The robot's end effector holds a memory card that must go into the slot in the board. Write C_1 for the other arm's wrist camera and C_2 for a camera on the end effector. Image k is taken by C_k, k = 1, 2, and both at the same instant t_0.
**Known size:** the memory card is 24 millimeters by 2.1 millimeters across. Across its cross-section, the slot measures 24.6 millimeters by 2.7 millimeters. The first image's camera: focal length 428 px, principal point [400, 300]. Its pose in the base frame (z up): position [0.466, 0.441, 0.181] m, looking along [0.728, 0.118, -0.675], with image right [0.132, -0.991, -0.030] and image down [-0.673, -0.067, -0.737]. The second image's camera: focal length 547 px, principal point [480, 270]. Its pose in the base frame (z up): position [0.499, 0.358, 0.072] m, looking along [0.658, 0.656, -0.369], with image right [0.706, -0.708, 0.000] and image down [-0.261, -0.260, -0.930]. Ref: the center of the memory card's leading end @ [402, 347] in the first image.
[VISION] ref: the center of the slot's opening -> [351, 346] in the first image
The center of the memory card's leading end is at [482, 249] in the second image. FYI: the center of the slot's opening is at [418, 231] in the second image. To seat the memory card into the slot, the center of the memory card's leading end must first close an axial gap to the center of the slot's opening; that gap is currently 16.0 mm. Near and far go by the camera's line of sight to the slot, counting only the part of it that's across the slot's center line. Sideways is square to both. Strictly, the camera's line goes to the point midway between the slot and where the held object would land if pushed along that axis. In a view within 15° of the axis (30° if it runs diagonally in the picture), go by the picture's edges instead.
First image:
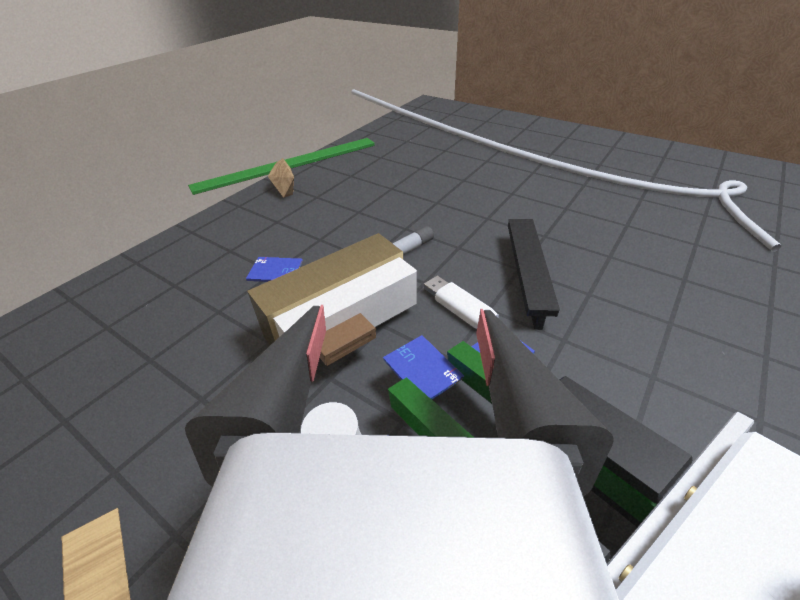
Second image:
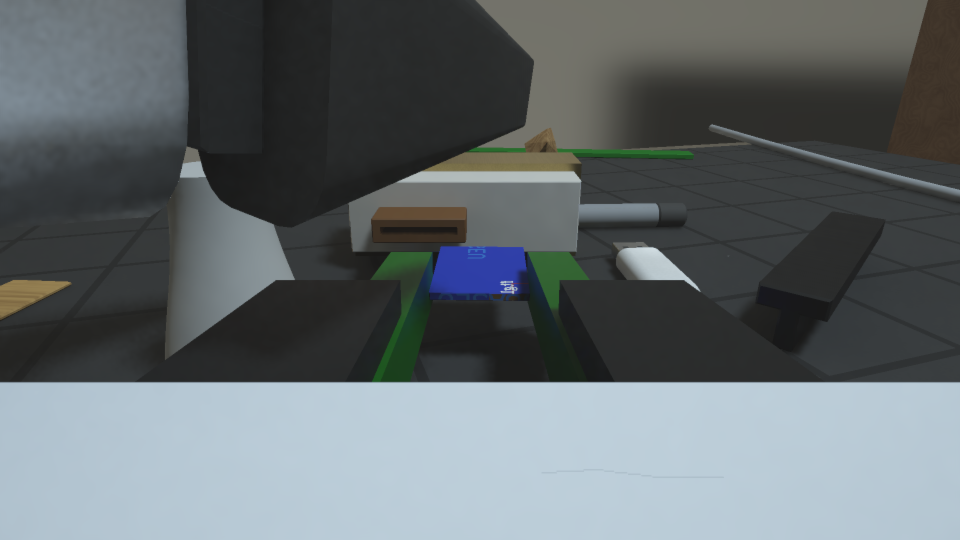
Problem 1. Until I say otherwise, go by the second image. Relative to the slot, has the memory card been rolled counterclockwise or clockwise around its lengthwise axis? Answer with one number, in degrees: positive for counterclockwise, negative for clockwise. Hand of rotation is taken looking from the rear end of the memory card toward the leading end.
0.0

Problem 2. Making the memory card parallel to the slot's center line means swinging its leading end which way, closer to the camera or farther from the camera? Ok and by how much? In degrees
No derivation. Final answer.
1.2° farther

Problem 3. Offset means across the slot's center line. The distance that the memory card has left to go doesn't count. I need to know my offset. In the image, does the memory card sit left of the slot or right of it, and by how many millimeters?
Right of it, 19.9 mm

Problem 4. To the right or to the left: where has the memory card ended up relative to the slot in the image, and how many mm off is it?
To the right, 19.9 mm
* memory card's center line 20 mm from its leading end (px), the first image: [427, 373]
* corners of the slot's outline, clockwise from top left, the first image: [329, 356], [371, 333], [371, 337], [330, 360]
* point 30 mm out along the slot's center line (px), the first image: [386, 385]
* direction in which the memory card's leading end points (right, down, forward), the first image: [-0.59, -0.55, 0.60]
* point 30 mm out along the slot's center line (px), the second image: [407, 264]
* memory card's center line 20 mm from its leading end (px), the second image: [480, 276]
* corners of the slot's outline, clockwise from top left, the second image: [379, 227], [457, 227], [457, 235], [380, 235]
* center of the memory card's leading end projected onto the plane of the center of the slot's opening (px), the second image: [481, 233]
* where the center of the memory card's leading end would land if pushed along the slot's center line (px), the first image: [384, 329]
